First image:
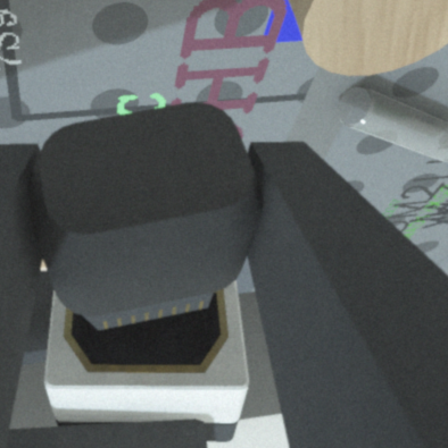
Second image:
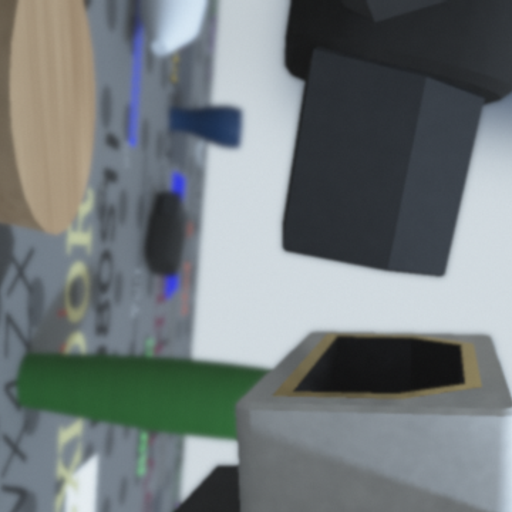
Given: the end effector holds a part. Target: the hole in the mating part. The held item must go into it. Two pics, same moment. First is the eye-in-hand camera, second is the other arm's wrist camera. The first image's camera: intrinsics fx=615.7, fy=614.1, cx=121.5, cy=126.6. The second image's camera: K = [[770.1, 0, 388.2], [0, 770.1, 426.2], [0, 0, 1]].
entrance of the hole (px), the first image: (145, 327)
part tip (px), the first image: (144, 280)
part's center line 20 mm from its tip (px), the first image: (144, 224)
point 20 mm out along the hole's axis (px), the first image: (144, 257)
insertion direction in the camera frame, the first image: [0.03, 0.70, 0.71]
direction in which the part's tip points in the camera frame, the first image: [0.03, 0.55, 0.83]
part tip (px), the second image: (354, 251)
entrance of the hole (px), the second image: (390, 360)
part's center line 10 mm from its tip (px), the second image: (378, 122)
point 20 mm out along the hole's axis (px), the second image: (392, 106)
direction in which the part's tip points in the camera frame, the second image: [-0.20, 0.94, 0.29]
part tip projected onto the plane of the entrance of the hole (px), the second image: (355, 360)
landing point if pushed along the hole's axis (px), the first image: (145, 309)
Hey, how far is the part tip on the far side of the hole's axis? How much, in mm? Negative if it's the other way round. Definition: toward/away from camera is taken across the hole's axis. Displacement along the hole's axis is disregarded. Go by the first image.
3.0
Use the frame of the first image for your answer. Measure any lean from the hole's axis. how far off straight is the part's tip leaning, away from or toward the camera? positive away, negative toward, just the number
+11°
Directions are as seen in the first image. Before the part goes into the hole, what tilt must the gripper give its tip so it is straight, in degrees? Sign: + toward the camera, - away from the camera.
+11°
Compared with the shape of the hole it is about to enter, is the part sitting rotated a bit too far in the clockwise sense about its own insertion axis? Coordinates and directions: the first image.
No
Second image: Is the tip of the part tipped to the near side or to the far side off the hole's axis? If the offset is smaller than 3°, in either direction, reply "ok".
ok
